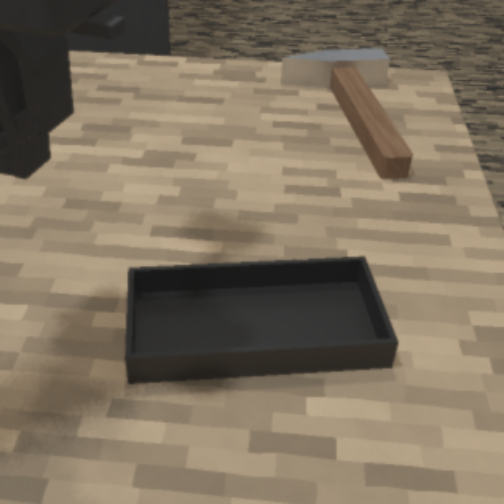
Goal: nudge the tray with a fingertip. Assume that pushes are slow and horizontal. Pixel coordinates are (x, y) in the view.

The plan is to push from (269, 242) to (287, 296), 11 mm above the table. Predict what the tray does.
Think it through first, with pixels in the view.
In the view, it goes mostly down.
The center of mass is at (254, 320).
The push's line passes right of the center of mass.
Pushing down, right of the center of mass, turns it clockwise.
Answer: It slides, and turns clockwise by about 20° (seen from above).
